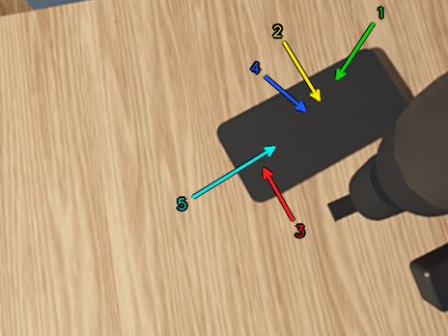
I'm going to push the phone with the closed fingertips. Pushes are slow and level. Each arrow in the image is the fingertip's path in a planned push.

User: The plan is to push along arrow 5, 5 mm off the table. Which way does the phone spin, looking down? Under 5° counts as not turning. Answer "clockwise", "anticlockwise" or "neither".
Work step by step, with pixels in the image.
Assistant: The push goes from (193, 196) to (273, 147).
In the image, it goes mostly right.
The center of mass is at (314, 123).
The push's line passes through the center of mass.
Pushing right, through the center of mass, slides it with almost no turn.
Answer: neither
